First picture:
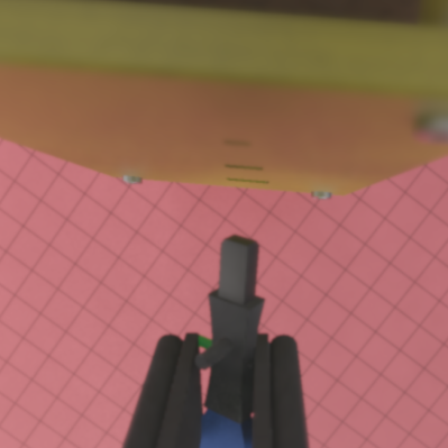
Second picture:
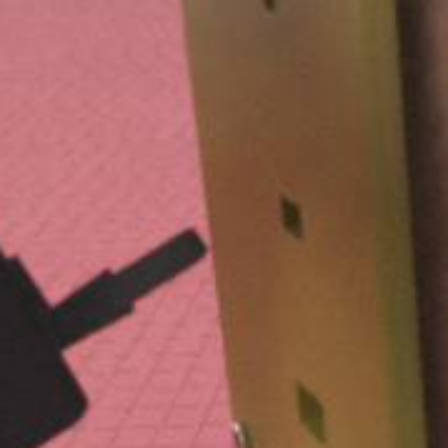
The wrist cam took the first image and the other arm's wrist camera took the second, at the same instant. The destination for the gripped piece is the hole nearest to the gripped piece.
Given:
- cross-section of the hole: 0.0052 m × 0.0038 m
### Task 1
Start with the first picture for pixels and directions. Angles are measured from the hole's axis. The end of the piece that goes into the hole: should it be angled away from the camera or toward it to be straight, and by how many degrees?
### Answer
Away from the camera, 20°

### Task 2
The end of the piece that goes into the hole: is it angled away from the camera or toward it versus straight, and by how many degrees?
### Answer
Toward the camera, 20°
